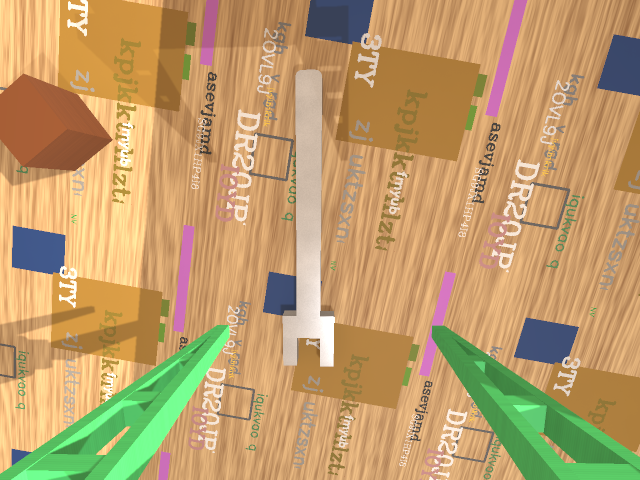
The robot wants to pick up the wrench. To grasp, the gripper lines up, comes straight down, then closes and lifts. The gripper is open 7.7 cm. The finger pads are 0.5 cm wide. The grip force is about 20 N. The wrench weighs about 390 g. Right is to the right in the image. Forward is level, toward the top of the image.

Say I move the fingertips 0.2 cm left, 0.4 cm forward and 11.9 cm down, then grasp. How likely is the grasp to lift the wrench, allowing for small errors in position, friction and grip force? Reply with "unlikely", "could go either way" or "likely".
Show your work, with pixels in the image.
Open fingertips: (277, 255) and (376, 254)
Their height above the table: 0.3 cm
Way in: clear.
The fingers overlap it by 0.8 cm from their tips.
Width at the pads: 1.8 cm
Once gripped, the pads press on it head-on.
Weight: about 390 g
Center of mass: (309, 242), 1.0 cm horizontally from the middle of where it's gripped
The pads can hold that.
Answer: likely
